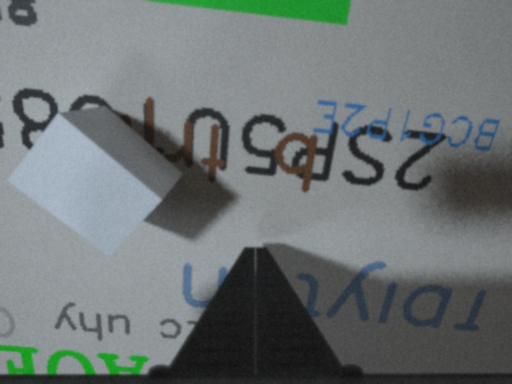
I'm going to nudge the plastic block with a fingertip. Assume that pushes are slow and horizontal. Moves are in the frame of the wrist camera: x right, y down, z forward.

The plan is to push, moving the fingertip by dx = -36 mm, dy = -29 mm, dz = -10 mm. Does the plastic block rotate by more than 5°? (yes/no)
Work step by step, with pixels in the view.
The push goes from [255, 253] to [143, 169].
In the view, it goes mostly left.
The center of mass is at [107, 176]. Projected to the push's height, it's at [113, 172].
The push's line passes above the center of mass.
Pushing left, above the center of mass, turns it counterclockwise.
Answer: yes

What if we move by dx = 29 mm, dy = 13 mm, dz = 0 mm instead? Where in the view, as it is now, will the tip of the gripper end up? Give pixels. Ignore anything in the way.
[336, 289]
